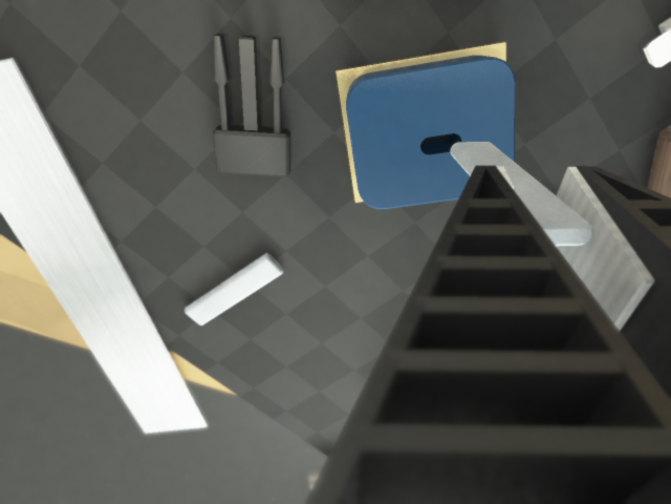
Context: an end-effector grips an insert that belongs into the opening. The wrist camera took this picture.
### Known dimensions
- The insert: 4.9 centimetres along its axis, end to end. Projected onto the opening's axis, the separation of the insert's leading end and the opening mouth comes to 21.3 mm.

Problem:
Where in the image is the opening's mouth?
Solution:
[441, 144]
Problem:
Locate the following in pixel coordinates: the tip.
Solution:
[471, 149]
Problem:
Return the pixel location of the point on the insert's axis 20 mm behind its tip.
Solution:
[499, 176]
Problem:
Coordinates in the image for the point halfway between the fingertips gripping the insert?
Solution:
[524, 197]
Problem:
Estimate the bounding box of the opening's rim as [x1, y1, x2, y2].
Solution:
[420, 133, 461, 154]
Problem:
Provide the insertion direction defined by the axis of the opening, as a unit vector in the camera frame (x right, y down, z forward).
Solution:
[0.04, -0.43, 0.90]
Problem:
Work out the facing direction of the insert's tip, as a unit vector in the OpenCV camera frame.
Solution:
[-0.04, -0.49, 0.87]
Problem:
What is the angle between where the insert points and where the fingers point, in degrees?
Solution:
14
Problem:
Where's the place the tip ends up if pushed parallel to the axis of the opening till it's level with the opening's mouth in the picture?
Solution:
[454, 133]
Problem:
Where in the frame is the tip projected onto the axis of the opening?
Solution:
[455, 162]
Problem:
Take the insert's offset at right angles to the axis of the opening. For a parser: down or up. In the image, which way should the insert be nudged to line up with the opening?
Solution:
down
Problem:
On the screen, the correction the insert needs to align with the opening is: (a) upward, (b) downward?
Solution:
(b) downward
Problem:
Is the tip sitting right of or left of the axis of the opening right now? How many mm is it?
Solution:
4 mm right
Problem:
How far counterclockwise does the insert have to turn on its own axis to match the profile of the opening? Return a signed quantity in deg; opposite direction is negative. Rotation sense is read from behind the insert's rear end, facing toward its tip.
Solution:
9
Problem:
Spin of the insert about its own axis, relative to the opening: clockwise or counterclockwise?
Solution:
clockwise
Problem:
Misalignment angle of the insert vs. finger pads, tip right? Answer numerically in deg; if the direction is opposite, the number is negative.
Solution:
-3
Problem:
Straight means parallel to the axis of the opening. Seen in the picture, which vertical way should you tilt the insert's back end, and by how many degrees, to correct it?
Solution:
Up, 4°
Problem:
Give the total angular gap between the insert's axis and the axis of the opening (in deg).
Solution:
6
